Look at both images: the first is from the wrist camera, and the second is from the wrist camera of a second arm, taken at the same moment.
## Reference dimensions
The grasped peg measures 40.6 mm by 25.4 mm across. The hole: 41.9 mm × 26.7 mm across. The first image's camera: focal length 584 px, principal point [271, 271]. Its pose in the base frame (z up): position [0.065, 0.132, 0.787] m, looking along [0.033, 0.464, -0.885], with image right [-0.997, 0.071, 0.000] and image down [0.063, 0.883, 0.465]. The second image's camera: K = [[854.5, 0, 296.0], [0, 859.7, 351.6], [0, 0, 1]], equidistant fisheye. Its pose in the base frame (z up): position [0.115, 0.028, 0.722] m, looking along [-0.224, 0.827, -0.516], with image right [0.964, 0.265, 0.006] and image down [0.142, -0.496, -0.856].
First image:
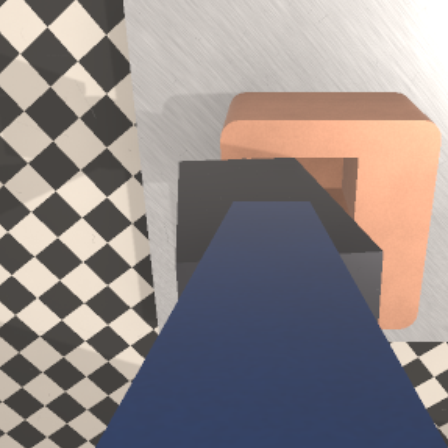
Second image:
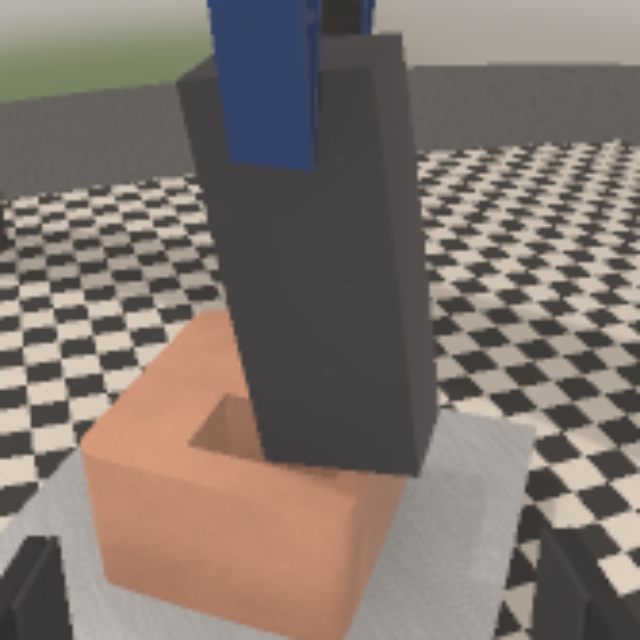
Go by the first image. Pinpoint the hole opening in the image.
[299, 193]
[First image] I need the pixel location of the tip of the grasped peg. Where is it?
[238, 194]
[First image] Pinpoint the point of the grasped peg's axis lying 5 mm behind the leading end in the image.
[239, 198]
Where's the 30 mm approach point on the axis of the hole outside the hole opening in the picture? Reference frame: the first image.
[303, 225]
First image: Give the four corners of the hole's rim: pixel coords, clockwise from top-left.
[241, 158], [358, 158], [353, 226], [243, 226]
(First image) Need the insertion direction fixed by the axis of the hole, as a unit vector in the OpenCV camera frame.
[0.00, -0.47, 0.89]
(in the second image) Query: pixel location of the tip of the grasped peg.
[353, 436]
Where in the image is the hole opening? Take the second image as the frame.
[276, 433]
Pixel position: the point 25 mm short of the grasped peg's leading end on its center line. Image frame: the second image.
[341, 358]
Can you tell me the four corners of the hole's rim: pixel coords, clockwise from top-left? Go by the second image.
[225, 393], [363, 422], [335, 480], [186, 445]
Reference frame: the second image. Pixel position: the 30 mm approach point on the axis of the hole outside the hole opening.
[275, 338]
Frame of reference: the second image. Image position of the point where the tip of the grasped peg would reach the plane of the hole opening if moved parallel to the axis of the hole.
[352, 454]
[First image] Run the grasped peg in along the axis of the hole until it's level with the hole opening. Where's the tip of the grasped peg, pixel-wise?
[239, 189]
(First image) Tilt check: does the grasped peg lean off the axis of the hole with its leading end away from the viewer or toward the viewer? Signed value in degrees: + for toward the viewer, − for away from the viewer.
-6
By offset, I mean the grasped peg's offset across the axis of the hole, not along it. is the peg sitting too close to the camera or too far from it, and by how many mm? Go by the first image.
too close to the camera, 1.4 mm
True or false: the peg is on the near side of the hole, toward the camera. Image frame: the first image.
True
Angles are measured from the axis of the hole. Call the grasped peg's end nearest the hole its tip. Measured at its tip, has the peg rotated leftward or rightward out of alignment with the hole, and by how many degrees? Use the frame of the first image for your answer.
Leftward, 8°
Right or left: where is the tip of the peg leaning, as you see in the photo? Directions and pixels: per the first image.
left
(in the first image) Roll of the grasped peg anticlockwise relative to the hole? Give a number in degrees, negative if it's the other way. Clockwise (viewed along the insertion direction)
0
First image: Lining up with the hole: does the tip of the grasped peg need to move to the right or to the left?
Right
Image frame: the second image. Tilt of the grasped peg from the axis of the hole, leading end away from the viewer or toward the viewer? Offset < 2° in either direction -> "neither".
Away
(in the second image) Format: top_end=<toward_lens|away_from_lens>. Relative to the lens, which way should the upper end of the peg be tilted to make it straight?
top_end=away_from_lens
